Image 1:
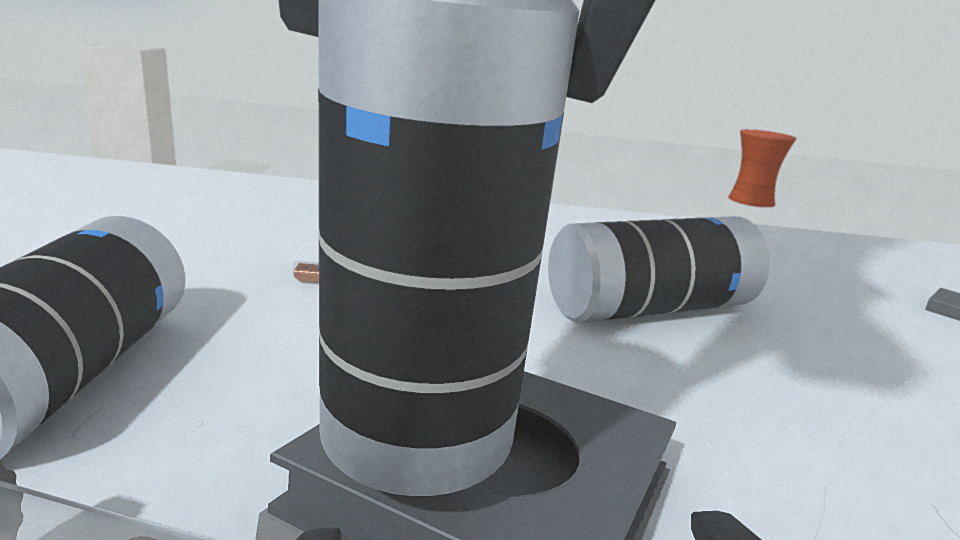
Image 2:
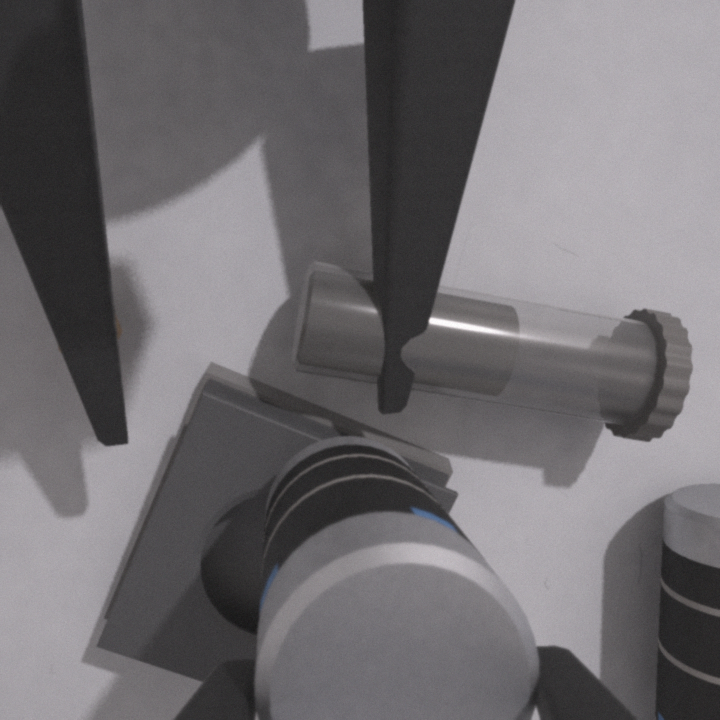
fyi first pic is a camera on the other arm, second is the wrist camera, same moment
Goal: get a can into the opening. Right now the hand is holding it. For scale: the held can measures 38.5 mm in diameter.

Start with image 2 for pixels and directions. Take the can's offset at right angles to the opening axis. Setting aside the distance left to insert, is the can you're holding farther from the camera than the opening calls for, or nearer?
Nearer

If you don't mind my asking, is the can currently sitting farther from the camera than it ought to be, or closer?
closer

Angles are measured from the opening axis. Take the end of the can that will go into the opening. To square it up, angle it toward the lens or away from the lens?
Toward the lens

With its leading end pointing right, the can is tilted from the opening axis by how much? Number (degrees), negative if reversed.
-1

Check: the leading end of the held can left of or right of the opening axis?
right

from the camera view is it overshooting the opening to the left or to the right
to the right
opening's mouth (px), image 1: [492, 435]
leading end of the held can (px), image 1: [417, 433]
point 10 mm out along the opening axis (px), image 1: [498, 397]
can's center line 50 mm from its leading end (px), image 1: [435, 199]
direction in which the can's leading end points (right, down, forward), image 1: [-0.10, 0.90, 0.42]
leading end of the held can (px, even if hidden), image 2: [345, 513]
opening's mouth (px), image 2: [281, 569]
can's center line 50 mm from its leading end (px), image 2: [370, 591]
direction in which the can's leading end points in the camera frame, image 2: [-0.10, -0.08, 0.99]
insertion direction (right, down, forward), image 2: [-0.08, -0.22, 0.97]
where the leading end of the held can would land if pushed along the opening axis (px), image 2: [342, 497]
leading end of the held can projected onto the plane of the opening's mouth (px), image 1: [412, 473]

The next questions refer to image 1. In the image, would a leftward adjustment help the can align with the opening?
No

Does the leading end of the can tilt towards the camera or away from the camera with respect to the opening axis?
away

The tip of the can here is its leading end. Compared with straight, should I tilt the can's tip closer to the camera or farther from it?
Closer to the camera.
